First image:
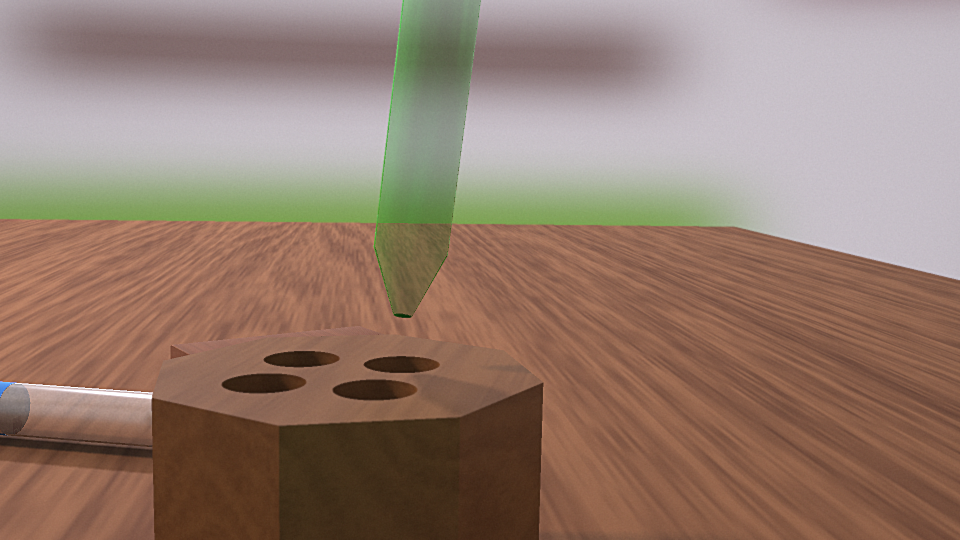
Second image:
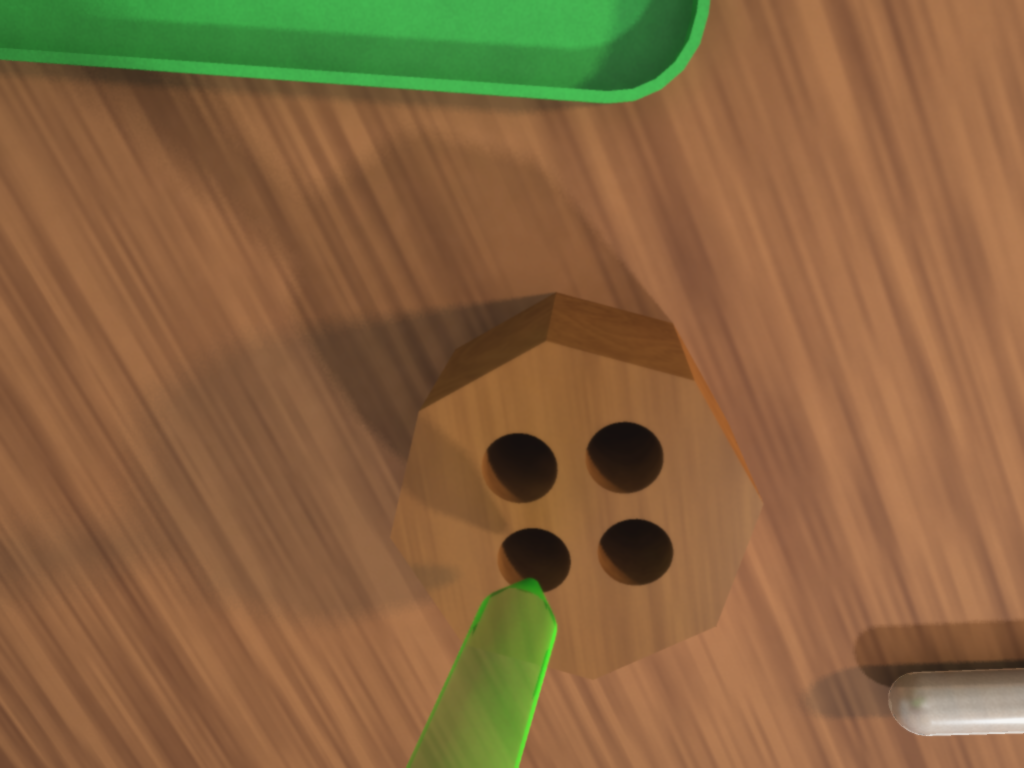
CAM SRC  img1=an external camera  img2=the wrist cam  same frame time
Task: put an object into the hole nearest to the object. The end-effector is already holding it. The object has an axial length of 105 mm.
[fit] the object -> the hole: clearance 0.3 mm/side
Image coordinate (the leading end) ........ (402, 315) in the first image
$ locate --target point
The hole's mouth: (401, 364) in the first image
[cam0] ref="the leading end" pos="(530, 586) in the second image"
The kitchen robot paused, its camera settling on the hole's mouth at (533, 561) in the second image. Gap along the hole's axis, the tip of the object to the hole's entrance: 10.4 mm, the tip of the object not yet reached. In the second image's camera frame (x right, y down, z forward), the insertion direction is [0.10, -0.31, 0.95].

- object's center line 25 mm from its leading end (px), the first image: (417, 198)
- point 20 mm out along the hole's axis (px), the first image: (403, 270)
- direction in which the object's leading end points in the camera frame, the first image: [-0.13, 0.98, 0.16]
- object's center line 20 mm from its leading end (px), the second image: (509, 642)
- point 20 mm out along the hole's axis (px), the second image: (527, 612)
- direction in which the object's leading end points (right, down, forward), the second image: [0.22, -0.29, 0.93]
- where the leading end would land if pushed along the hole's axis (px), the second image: (533, 561)
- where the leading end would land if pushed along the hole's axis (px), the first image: (402, 364)

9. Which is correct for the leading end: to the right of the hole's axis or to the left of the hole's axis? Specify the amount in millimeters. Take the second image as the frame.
0.0 mm

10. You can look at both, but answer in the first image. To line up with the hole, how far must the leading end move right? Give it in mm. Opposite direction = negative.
0.0
